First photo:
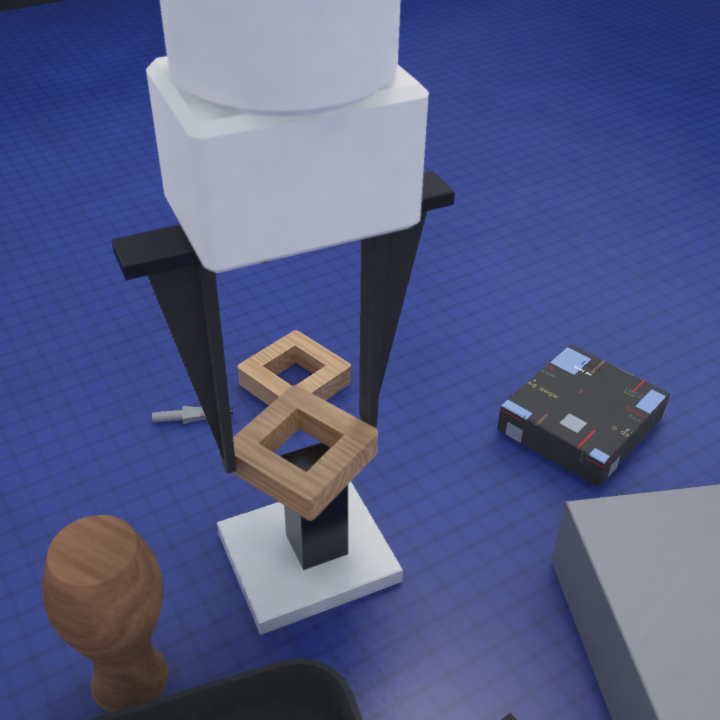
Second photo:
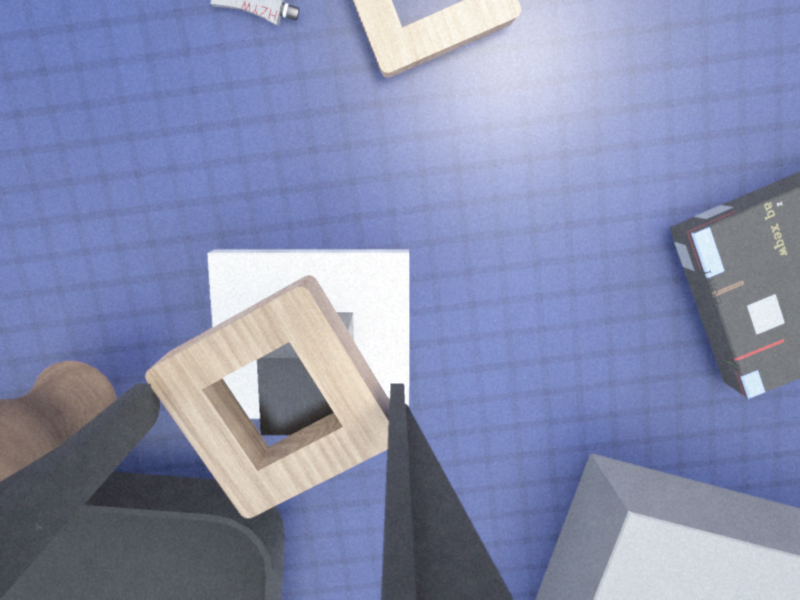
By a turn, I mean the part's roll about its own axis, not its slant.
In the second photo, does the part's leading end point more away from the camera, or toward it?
away

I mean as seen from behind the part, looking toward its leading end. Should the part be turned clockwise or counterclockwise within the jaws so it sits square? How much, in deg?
29 degrees clockwise

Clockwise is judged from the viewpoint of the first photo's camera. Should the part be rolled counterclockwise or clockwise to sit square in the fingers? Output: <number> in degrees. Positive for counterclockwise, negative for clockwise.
-29
